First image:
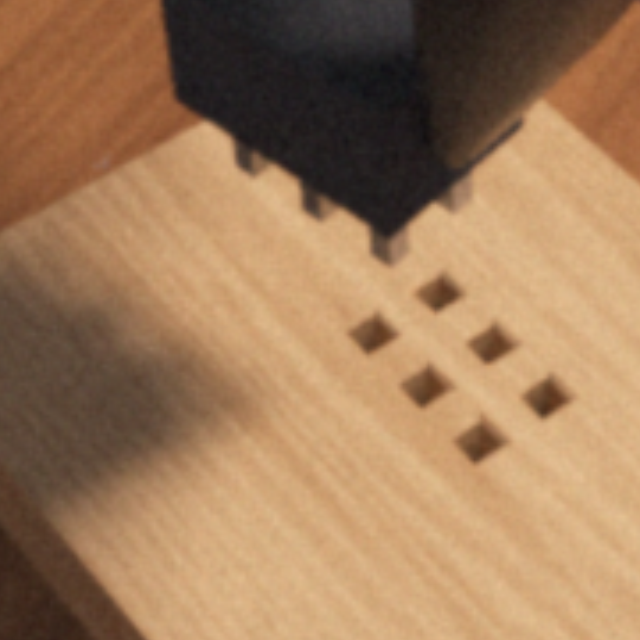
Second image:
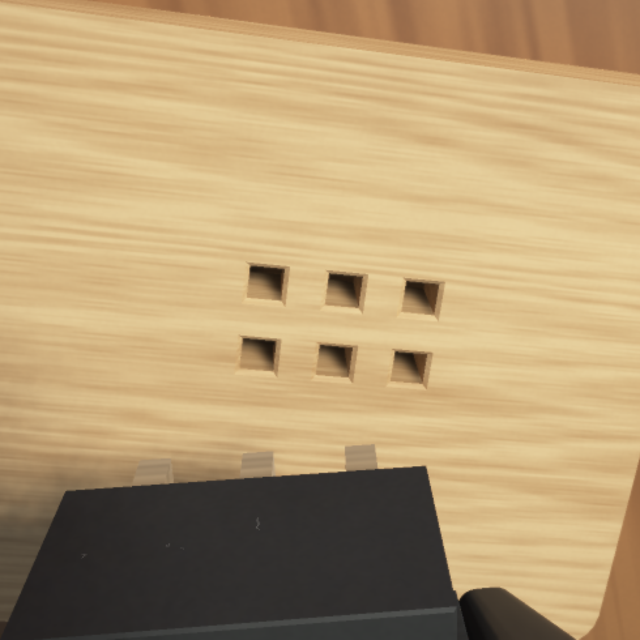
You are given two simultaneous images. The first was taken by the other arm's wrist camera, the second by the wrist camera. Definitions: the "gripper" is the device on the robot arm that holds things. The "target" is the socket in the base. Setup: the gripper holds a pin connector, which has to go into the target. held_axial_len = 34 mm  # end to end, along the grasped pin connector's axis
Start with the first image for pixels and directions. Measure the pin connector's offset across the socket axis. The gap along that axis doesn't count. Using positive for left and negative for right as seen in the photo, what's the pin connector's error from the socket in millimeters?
+13.5 mm

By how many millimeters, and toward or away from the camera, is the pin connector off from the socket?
2.3 mm away from the camera.

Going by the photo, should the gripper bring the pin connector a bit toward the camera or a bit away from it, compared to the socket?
A bit toward the camera, 2.3 mm.

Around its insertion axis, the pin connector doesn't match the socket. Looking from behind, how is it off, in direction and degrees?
Counter-clockwise by 10.0°
